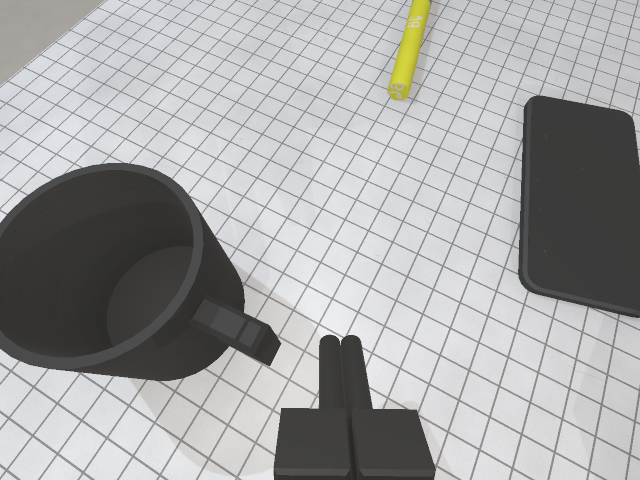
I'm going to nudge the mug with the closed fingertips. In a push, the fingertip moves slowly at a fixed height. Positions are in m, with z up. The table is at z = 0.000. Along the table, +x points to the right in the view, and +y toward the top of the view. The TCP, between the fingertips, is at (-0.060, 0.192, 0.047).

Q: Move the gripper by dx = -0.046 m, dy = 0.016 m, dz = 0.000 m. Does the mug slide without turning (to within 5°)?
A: Yes
